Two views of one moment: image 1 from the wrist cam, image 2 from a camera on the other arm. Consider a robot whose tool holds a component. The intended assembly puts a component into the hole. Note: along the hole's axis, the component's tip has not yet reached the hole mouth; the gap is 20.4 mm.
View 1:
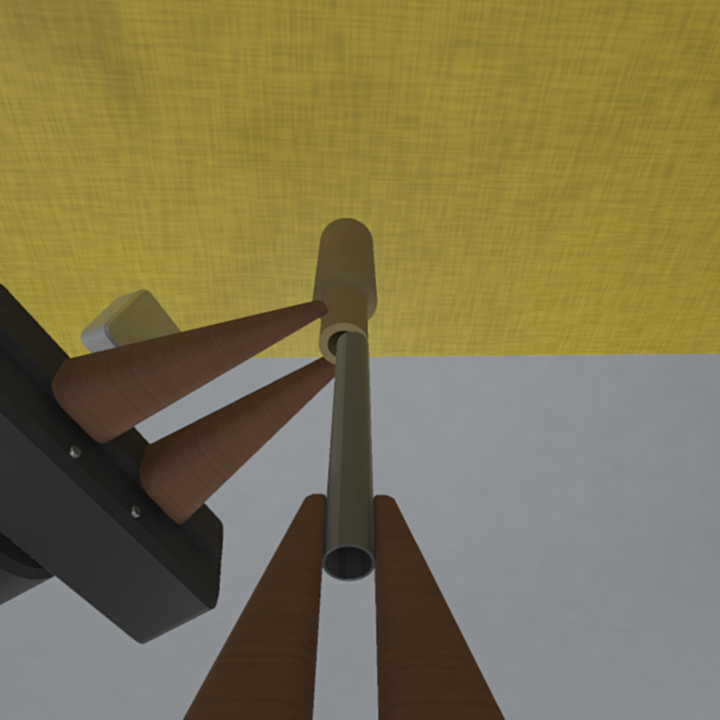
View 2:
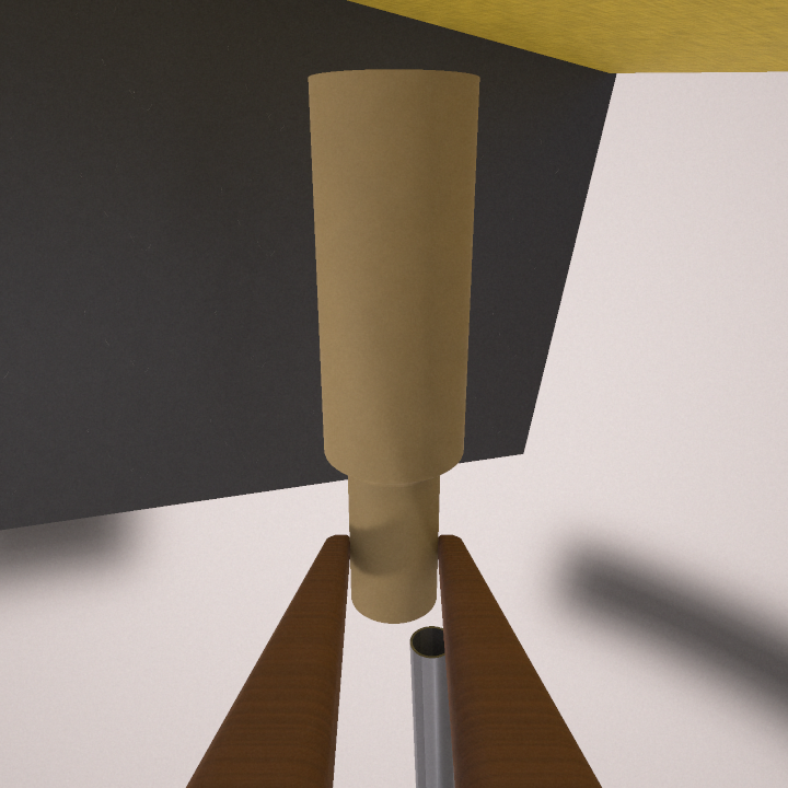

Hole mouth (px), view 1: (343, 344)
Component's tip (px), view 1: (352, 345)
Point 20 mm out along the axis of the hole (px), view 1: (342, 375)
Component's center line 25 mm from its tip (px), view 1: (352, 387)
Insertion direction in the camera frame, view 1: [-0.01, -0.54, 0.84]
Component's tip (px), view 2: (431, 641)
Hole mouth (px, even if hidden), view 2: (394, 594)
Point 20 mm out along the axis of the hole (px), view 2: (394, 667)
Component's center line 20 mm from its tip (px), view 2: (433, 705)
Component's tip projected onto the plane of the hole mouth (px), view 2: (433, 569)
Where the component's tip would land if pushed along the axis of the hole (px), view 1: (353, 315)
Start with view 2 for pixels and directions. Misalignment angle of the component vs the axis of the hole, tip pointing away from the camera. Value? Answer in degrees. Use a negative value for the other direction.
-1
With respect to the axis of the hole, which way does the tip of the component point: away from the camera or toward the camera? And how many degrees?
1° toward
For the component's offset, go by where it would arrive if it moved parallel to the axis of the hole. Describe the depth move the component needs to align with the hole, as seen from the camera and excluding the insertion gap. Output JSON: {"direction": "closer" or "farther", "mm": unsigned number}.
{"direction": "closer", "mm": 8.8}
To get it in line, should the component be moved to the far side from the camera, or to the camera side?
To the camera side, 8.8 mm.
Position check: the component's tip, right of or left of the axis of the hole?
Right
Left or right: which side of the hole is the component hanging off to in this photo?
right
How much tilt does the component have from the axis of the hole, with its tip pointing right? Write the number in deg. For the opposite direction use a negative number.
-2
